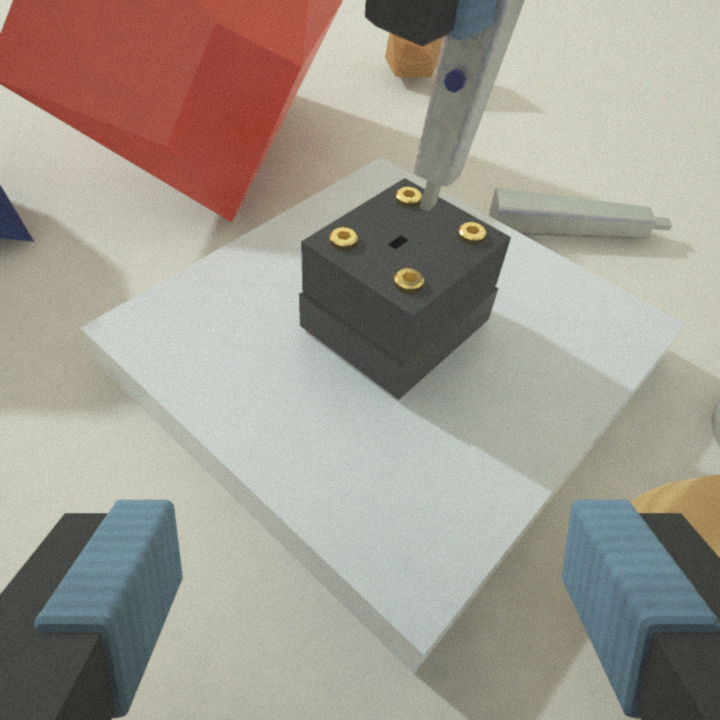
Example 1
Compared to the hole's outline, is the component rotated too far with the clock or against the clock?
against
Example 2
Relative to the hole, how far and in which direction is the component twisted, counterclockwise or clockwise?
It's twisted 12.8° counterclockwise.
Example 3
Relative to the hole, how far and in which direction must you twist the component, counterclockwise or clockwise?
Twist it 12.8° clockwise.
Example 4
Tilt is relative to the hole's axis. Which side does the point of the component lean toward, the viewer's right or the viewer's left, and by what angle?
The viewer's left, 6.6°
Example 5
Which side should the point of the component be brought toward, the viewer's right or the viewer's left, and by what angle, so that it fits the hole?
The viewer's right, 6.6°
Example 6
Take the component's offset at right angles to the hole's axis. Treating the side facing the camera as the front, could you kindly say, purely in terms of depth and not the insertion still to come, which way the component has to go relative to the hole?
Toward the front
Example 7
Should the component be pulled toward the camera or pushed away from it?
pulled
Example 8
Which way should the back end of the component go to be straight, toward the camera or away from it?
Toward the camera, by 9.7°.
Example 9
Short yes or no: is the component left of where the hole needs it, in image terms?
No
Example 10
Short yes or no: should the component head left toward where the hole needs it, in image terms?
Yes
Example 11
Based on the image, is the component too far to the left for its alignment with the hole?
No
